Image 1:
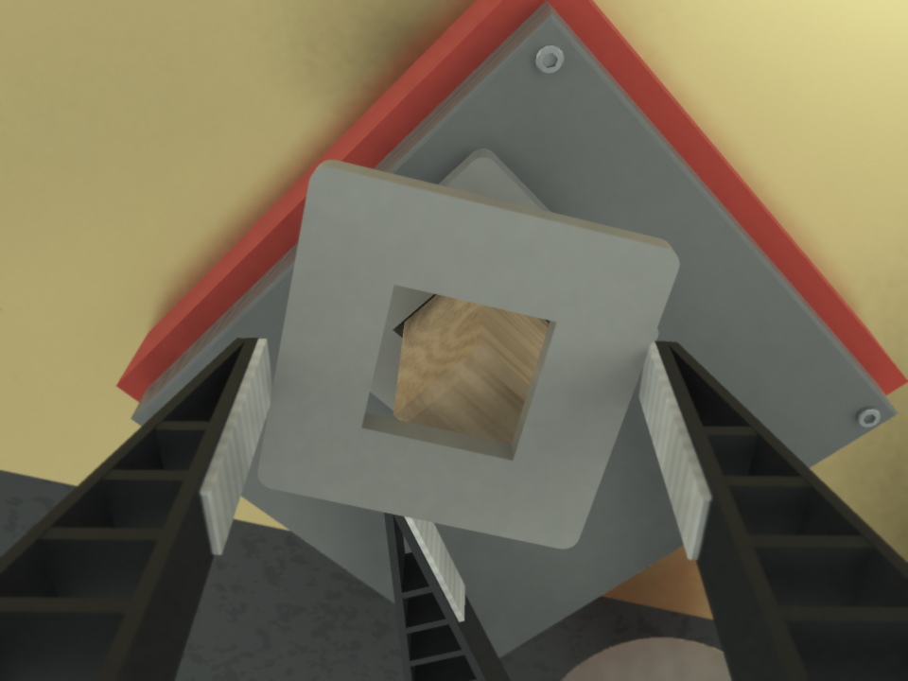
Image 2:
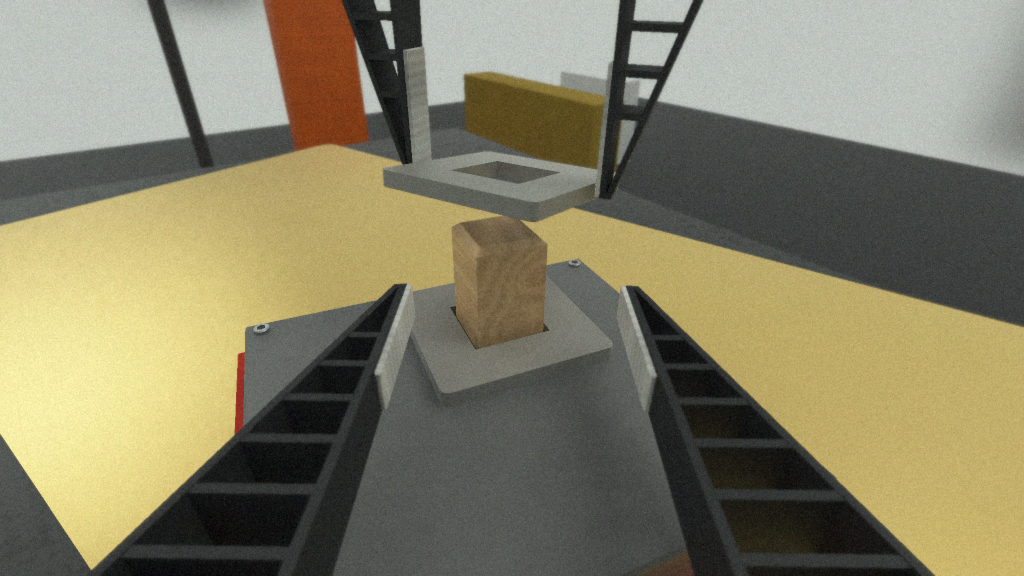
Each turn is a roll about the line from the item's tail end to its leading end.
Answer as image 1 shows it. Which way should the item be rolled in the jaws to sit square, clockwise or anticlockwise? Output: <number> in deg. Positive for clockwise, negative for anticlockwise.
-13

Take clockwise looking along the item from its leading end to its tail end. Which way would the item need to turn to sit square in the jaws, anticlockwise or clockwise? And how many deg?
clockwise, 13 degrees
